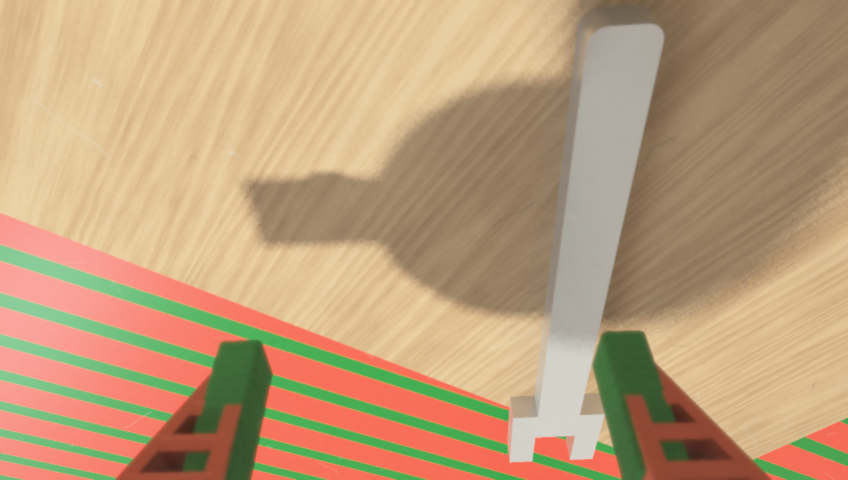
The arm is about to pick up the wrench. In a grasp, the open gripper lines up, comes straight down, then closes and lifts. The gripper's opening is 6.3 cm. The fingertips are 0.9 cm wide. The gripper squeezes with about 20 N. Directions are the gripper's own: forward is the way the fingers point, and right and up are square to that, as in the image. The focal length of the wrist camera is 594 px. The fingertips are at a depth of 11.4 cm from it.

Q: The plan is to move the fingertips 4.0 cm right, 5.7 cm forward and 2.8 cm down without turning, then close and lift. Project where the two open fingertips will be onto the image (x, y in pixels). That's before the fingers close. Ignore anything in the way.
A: (458, 247) and (673, 241)

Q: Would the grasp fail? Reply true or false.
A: false
